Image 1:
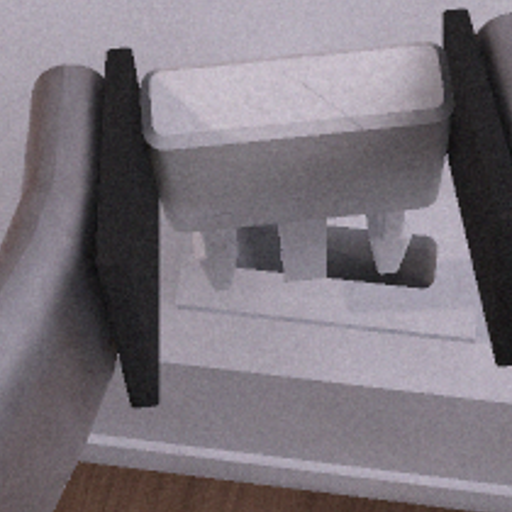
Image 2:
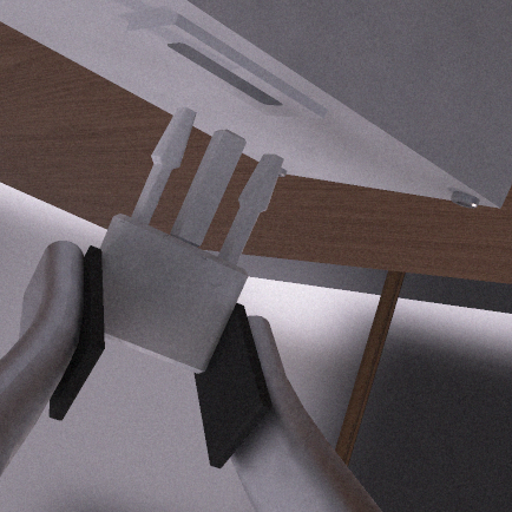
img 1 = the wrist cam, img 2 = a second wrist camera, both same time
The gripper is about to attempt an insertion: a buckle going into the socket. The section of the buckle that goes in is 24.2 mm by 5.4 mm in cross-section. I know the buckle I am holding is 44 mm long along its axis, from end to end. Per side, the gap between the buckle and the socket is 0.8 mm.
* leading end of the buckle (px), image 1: (302, 260)
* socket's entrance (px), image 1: (332, 251)
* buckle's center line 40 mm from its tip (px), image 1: (297, 109)
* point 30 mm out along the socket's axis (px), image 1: (325, 156)
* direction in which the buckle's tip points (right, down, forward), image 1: [0.02, 0.39, 0.92]
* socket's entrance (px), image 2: (226, 75)
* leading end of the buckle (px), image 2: (231, 134)
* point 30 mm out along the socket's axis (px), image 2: (167, 225)
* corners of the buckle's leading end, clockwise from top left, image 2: (176, 108), (185, 106), (285, 159), (273, 159)
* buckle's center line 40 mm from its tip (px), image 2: (145, 328)
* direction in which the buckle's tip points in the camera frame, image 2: [0.40, -0.91, -0.13]
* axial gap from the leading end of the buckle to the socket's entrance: 10 mm
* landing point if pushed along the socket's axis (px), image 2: (252, 81)
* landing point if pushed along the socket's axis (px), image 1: (306, 287)

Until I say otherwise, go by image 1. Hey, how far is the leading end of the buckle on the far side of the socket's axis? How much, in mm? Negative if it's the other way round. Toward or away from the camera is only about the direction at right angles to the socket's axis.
-4

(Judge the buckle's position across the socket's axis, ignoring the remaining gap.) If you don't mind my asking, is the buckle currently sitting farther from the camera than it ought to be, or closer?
closer

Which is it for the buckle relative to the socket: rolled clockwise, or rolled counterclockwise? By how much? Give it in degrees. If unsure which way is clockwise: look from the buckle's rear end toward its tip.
counterclockwise, 14°

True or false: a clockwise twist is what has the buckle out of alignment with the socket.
False

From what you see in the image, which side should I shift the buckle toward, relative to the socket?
The right

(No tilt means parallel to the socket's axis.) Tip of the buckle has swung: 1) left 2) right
1
